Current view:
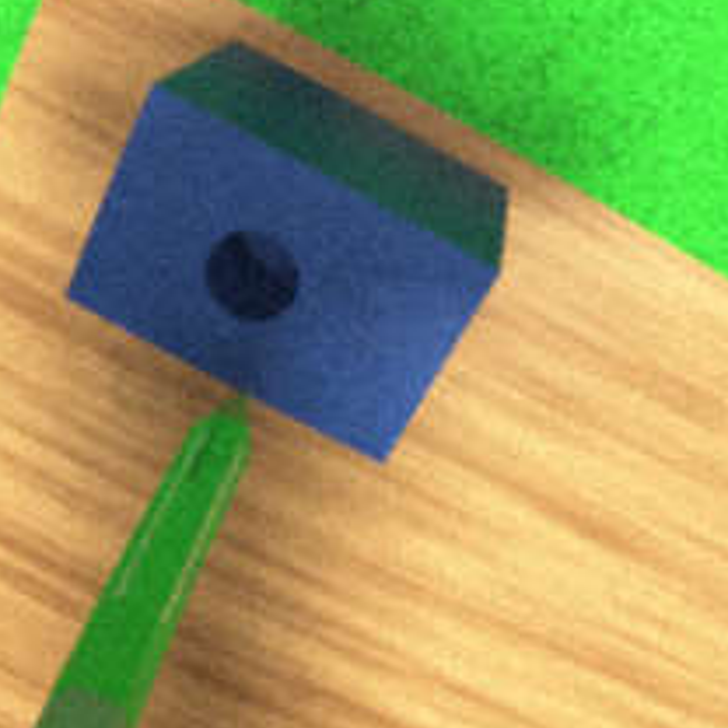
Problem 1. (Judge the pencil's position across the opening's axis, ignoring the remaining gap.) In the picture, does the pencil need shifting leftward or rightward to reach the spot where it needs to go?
It needs shifting leftward.
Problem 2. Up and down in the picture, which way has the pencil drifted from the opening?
Down
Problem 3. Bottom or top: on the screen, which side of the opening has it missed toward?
bottom
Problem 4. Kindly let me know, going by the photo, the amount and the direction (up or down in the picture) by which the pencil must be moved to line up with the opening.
Up, 11.5 mm
